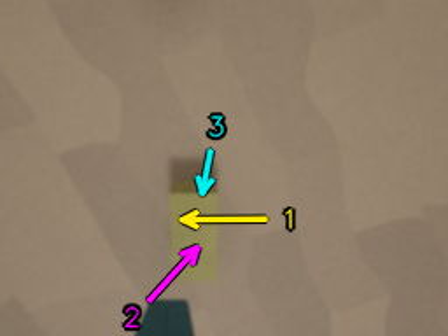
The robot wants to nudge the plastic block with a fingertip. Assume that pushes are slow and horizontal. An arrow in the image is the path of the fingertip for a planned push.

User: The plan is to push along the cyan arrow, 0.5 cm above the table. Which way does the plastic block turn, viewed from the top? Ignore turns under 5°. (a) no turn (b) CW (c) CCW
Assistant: a
